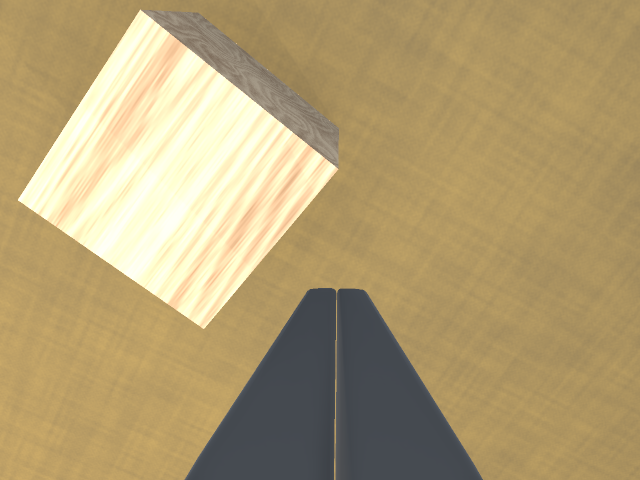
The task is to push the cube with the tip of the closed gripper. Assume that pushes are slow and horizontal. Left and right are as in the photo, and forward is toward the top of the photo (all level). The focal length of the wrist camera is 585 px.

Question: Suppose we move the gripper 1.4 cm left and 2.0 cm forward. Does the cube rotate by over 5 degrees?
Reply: Yes

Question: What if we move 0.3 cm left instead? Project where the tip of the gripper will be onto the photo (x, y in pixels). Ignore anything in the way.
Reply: (325, 297)

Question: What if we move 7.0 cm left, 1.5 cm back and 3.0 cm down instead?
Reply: (88, 295)

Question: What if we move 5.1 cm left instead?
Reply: (109, 294)

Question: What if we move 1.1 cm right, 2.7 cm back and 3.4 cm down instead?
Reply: (375, 331)
